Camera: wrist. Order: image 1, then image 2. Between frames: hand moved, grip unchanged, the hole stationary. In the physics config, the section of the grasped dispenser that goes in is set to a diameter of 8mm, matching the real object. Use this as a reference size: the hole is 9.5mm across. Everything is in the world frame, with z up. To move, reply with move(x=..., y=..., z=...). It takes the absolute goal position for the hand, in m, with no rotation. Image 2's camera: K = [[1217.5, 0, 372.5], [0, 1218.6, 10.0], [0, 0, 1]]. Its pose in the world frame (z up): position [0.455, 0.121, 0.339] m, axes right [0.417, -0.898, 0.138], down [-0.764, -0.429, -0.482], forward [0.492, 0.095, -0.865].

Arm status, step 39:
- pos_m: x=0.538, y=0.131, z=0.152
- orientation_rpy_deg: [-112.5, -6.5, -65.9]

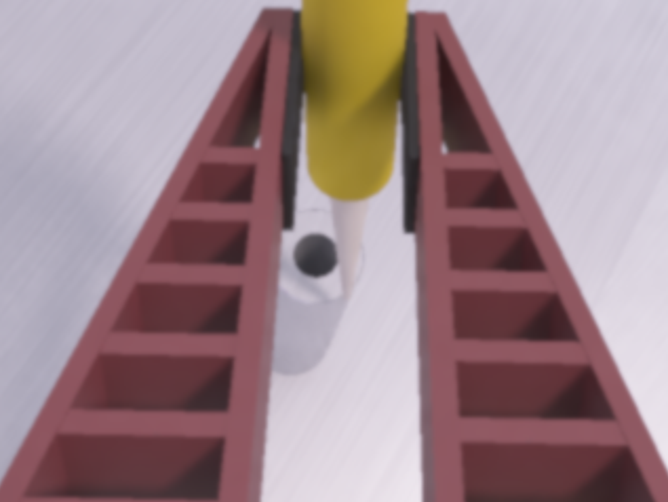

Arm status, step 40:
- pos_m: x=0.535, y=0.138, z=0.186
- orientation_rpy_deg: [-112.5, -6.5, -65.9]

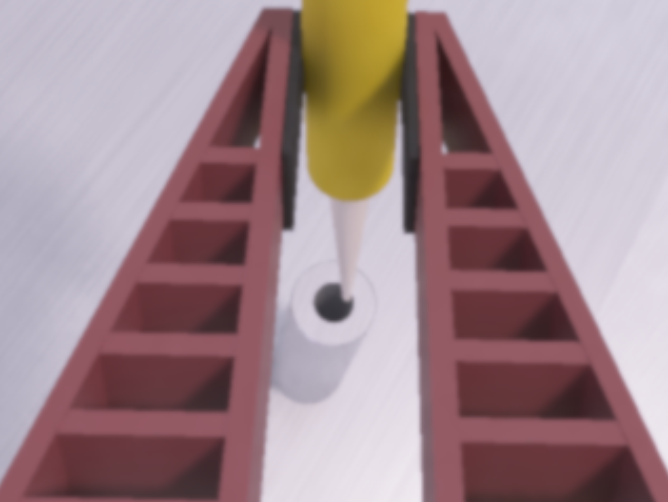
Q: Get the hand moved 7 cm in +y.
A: move(x=0.535, y=0.208, z=0.186)
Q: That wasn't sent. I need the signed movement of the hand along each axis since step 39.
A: x=-0.003, y=0.007, z=0.034
